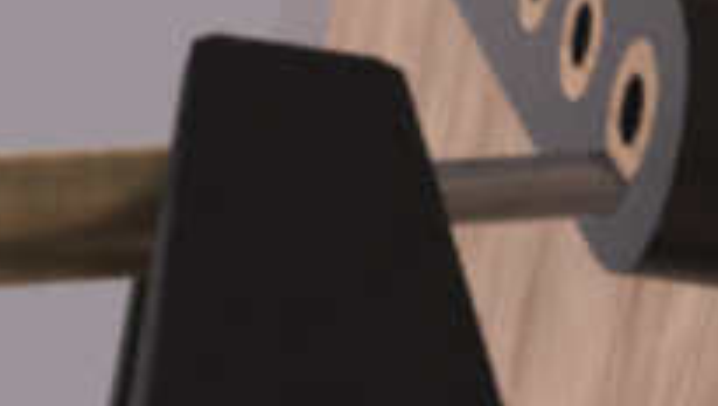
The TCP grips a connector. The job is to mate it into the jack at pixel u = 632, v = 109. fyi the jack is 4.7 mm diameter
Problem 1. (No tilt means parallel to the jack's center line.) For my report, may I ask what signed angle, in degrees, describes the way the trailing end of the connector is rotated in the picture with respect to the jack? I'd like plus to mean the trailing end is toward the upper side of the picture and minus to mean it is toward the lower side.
-10°
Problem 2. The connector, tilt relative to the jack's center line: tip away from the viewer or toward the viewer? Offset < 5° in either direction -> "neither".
Away
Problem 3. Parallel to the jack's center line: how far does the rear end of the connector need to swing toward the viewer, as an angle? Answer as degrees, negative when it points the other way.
-12
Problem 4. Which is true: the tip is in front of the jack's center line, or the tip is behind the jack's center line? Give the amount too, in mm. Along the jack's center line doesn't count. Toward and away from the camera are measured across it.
In front, 4 mm
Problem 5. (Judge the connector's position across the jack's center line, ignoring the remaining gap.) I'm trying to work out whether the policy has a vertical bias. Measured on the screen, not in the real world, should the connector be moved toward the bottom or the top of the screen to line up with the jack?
Top
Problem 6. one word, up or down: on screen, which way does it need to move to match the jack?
up
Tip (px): (613, 183)
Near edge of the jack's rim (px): (644, 110)
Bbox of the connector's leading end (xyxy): [601, 160, 624, 206]
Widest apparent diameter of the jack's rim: 76 px
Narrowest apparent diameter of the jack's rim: 24 px
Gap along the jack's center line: 2 mm
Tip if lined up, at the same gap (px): (602, 105)
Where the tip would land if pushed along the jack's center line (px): (644, 187)
